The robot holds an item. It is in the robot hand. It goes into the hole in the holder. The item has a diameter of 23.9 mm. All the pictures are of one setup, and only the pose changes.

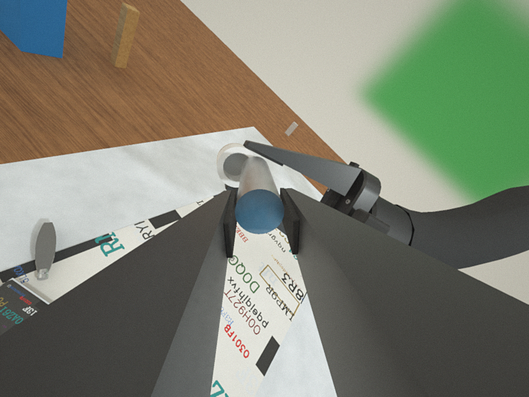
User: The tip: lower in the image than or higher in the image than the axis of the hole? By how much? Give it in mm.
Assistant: lower, 2 mm
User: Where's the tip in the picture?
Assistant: [255, 169]
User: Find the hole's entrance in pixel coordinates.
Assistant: [237, 167]
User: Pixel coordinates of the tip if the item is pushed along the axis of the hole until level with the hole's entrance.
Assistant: [254, 169]
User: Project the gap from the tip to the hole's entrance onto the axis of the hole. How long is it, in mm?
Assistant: Can't tell exactly from nearly end-on: roughly 0 to 14 mm. A side view would settle it.

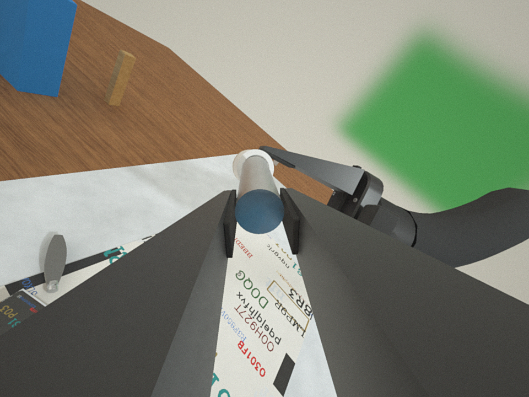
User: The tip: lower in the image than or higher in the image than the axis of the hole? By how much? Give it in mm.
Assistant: 0 mm
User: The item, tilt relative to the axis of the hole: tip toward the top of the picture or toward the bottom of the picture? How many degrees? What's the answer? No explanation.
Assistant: up, 8°
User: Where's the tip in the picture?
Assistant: [255, 169]
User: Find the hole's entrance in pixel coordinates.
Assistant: [255, 168]
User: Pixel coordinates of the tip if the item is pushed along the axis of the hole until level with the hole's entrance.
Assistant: [251, 168]
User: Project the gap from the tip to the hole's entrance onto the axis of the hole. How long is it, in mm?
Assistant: Can't tell exactly from nearly end-on: roughly 4 to 26 mm. A side view would settle it.

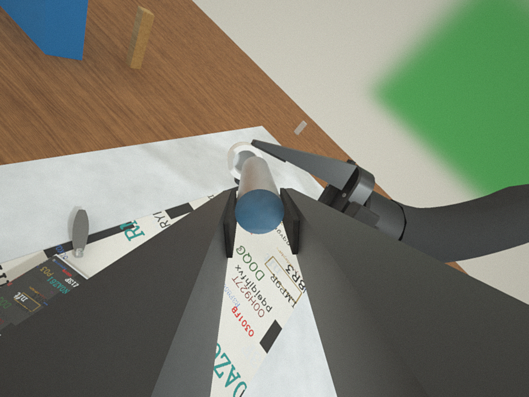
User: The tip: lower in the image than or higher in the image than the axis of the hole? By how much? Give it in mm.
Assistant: 0 mm
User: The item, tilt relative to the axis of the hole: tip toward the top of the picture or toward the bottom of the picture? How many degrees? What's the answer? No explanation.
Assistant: 0°
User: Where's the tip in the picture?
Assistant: [255, 169]
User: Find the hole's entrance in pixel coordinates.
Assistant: [245, 163]
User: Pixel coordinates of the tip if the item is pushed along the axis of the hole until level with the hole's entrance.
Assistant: [251, 163]
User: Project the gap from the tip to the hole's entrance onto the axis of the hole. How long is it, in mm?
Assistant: Can't tell exactly from nearly end-on: roughly 20 to 43 mm. A side view would settle it.
